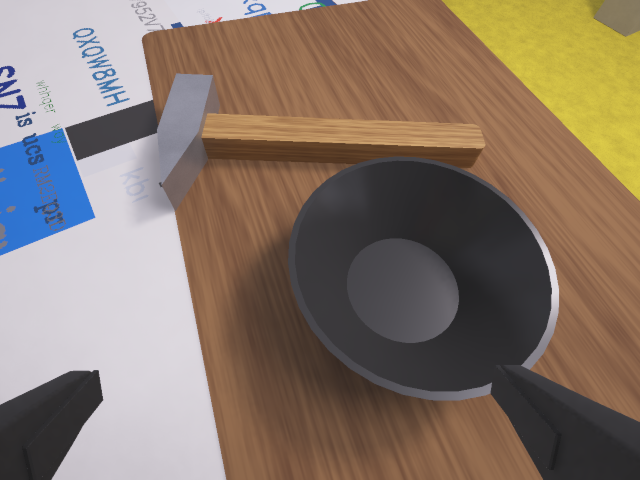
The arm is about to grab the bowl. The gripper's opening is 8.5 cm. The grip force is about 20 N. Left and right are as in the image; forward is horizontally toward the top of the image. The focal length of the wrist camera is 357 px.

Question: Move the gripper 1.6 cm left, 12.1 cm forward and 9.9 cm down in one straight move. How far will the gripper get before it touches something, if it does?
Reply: About 15.1 cm
